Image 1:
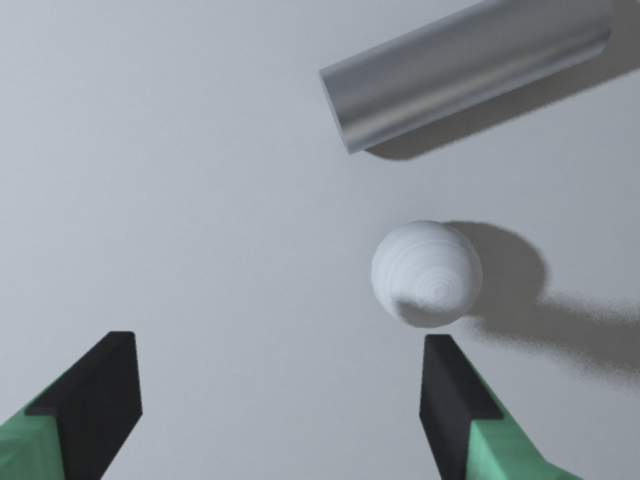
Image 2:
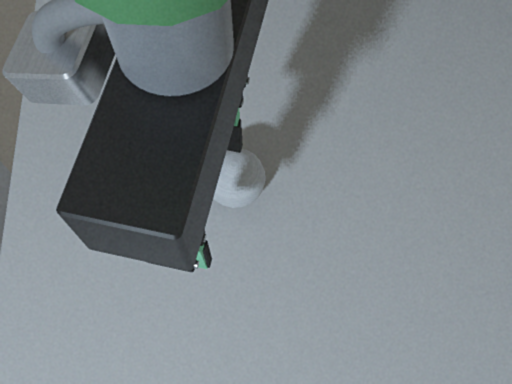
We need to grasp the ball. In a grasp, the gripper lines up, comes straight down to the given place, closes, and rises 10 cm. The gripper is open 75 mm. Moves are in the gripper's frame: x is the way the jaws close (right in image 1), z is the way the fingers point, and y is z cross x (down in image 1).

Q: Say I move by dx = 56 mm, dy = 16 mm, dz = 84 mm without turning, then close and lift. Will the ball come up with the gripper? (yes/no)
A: yes

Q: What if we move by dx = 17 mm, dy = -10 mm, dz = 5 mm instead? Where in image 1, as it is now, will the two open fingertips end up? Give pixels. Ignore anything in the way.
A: [207, 333] and [483, 335]
